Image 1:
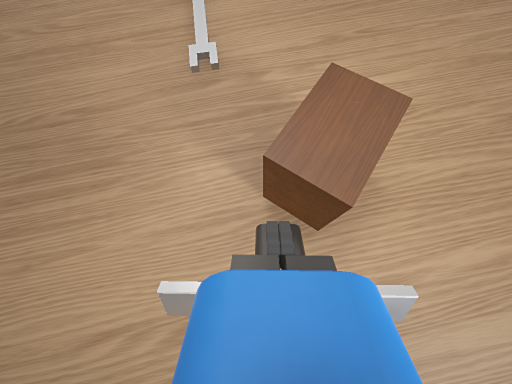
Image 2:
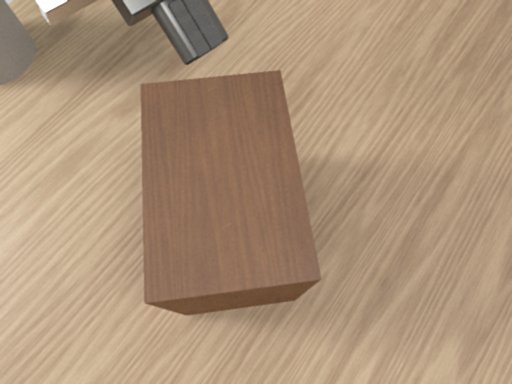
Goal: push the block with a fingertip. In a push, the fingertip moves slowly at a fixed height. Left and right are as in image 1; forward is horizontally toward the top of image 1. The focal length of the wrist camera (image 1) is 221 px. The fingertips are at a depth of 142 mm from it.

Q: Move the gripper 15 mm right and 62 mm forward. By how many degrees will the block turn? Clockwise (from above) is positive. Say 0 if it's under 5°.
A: 15

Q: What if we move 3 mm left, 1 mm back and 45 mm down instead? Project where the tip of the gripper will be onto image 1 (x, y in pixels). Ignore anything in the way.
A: (271, 238)

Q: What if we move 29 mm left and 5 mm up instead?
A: (231, 227)

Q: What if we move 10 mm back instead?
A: (278, 244)

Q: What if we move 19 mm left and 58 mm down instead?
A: (252, 239)
